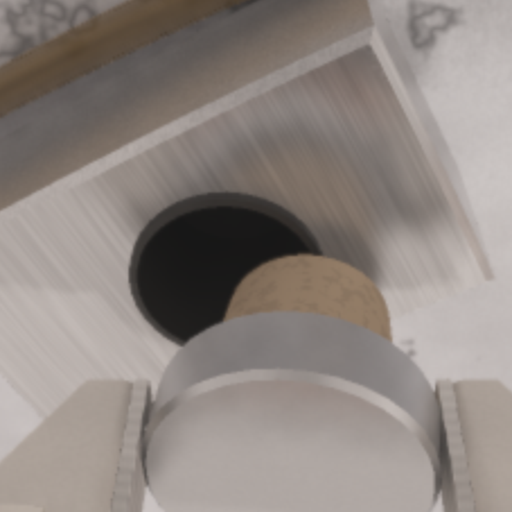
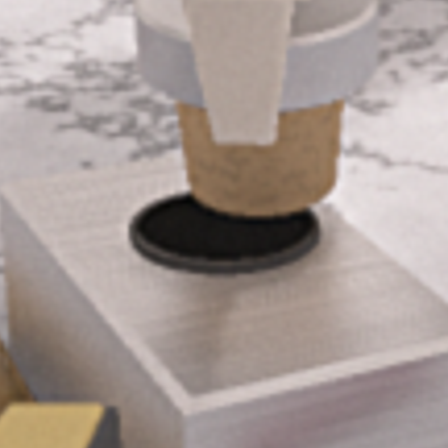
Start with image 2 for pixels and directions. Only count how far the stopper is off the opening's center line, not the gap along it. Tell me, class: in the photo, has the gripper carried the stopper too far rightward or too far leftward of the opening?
It has carried it too far rightward.

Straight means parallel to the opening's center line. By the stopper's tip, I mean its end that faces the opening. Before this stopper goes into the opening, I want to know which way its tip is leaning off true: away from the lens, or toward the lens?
Away from the lens

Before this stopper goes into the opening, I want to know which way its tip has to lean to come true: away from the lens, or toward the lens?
Toward the lens

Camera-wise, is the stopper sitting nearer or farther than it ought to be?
farther
